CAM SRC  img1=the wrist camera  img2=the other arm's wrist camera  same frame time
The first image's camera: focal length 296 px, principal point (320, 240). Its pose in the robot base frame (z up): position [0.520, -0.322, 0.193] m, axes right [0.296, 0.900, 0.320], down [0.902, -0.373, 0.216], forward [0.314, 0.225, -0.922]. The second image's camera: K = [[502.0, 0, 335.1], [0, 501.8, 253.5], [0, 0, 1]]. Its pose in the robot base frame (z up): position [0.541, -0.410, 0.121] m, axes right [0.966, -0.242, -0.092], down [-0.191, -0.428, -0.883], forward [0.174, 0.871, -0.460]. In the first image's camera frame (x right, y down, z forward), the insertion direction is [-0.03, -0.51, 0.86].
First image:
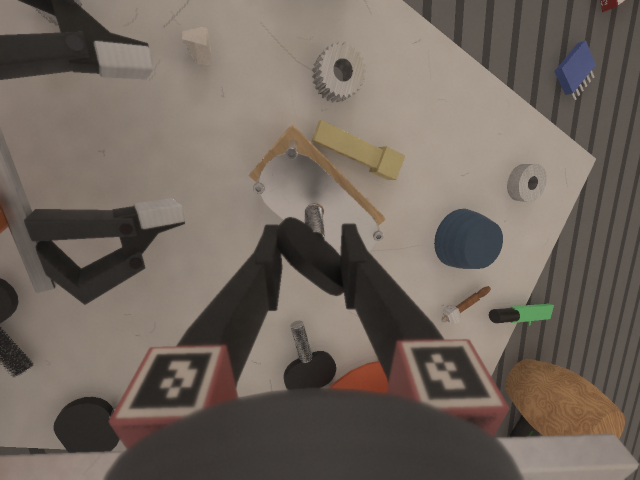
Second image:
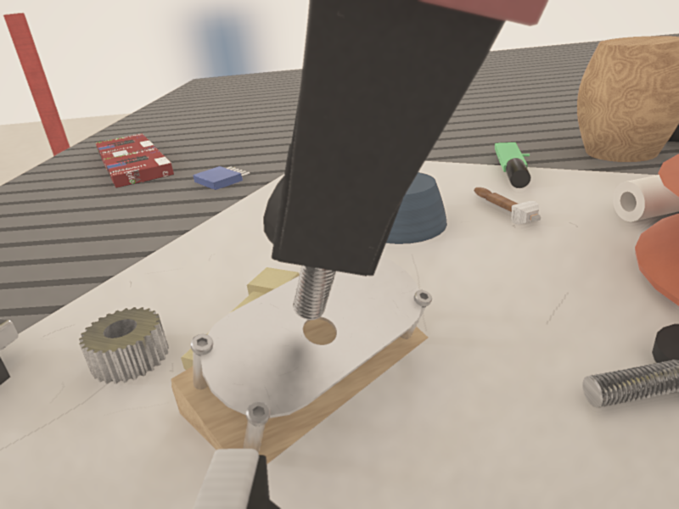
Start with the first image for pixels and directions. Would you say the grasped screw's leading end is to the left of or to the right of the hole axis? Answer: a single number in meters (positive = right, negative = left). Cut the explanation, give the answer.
-0.0006

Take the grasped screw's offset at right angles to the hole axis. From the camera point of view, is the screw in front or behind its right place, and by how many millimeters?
In front, 5.5 mm
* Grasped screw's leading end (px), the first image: (313, 211)
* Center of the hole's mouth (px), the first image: (314, 211)
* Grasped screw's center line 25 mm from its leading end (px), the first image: (314, 234)
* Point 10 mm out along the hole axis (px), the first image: (314, 219)
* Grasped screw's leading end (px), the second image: (308, 307)
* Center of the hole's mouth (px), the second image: (319, 330)
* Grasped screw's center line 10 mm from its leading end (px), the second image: (314, 286)
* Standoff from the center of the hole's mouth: 0.0114 m
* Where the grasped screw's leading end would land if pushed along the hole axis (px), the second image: (302, 329)
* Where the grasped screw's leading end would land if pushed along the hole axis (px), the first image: (313, 203)
